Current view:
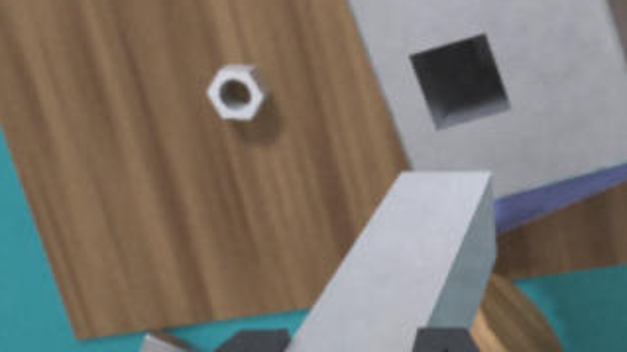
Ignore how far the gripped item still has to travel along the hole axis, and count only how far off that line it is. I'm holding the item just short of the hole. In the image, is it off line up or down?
down

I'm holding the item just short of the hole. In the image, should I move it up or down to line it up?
up

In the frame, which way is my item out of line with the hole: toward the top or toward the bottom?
bottom

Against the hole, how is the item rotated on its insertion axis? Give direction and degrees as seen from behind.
Clockwise 16°

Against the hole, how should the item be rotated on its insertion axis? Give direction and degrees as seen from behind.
Anticlockwise 16°

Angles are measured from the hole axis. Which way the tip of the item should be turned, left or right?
It should be turned to the right.

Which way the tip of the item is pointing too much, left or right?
It points too much to the left.

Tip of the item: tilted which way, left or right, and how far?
2° to the left

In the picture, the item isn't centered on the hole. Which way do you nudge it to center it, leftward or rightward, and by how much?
Leftward, 3 mm

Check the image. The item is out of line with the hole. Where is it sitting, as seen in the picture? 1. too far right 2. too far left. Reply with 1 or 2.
1
